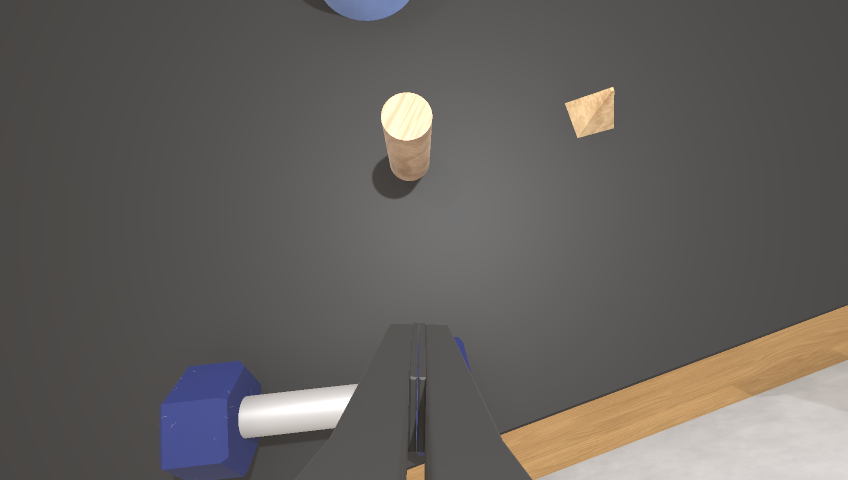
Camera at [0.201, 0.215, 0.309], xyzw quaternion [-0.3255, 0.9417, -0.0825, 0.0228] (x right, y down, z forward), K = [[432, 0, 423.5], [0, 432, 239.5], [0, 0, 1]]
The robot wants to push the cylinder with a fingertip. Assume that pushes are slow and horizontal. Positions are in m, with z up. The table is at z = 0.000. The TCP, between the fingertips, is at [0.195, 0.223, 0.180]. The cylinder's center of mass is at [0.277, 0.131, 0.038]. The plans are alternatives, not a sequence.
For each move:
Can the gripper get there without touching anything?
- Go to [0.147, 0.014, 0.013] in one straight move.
Yes.
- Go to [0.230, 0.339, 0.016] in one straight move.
No.
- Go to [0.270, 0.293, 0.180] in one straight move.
Yes.
